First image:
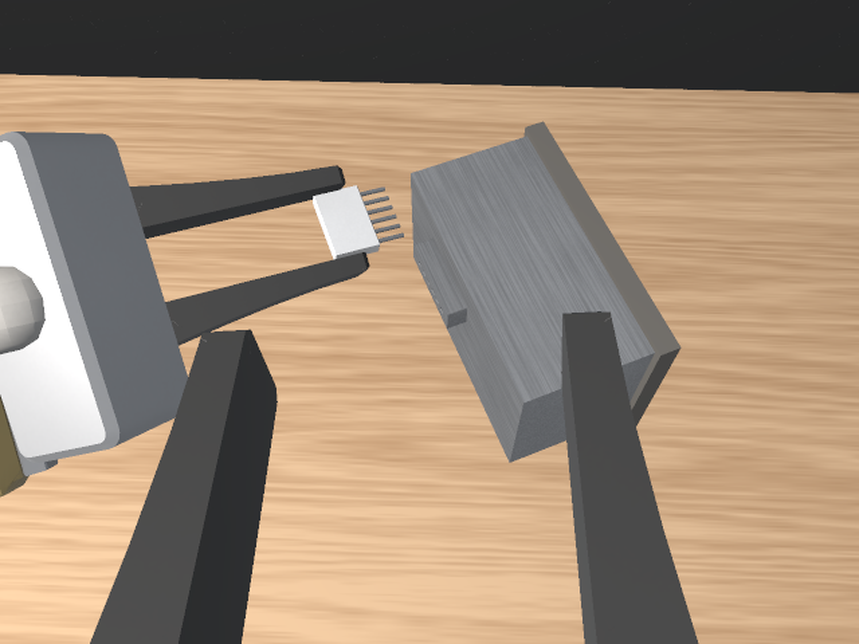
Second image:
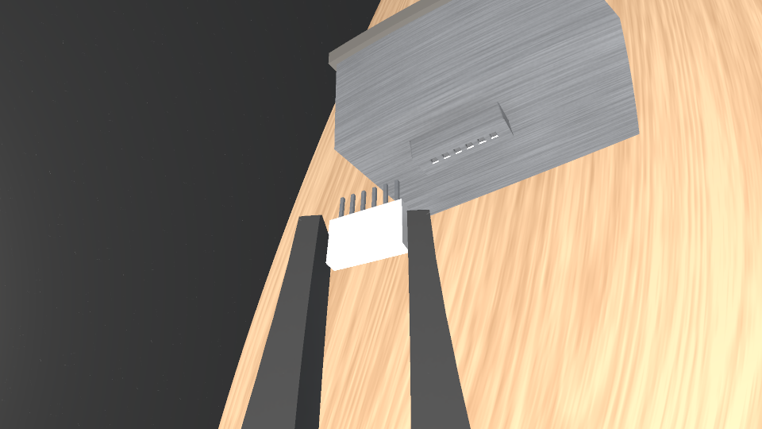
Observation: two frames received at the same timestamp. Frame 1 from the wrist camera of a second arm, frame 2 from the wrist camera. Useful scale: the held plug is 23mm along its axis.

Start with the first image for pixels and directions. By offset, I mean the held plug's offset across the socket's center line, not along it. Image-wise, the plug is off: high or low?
High
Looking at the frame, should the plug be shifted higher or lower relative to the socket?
Lower
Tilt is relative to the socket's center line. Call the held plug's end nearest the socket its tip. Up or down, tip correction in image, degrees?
Up 4°
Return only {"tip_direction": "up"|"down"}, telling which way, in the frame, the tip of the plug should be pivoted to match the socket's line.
{"tip_direction": "up"}
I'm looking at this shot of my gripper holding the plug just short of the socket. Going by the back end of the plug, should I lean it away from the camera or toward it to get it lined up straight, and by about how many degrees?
Away from the camera, 6°
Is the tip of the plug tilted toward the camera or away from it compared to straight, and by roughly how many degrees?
Away from the camera, 6°
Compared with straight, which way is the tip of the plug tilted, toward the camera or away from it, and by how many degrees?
Away from the camera, 6°
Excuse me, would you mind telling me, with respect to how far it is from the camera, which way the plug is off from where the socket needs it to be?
Too far from the camera
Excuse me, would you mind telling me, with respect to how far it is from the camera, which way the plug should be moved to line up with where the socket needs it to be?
Nearer the camera
